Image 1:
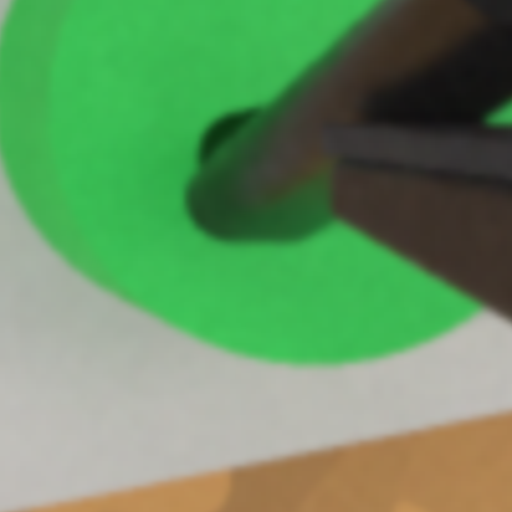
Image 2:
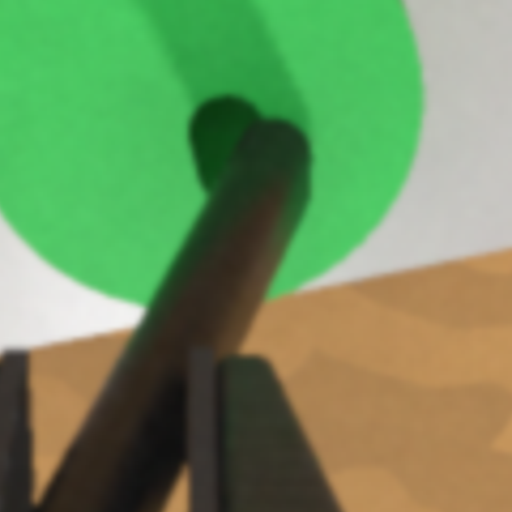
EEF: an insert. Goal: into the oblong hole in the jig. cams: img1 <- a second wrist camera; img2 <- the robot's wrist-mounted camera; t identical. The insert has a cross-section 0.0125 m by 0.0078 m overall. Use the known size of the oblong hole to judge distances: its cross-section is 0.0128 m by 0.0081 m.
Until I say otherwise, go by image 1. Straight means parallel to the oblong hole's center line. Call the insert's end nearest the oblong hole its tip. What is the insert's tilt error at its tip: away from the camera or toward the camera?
The tip is off by 8° away from the camera.

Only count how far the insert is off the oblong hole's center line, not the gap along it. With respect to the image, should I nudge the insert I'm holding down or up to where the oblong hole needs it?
up

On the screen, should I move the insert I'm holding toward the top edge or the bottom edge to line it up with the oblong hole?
top

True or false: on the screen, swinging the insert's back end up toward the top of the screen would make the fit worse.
True

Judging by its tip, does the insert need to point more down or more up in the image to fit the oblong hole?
up

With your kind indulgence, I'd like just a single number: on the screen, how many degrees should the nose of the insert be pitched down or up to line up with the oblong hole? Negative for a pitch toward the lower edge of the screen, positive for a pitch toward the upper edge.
+16°

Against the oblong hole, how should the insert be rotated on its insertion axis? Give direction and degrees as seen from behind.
Anticlockwise 13°

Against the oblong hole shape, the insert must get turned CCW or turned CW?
CCW

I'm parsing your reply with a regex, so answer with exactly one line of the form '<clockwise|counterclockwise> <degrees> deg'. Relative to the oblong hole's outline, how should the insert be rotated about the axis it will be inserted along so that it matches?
counterclockwise 13 deg
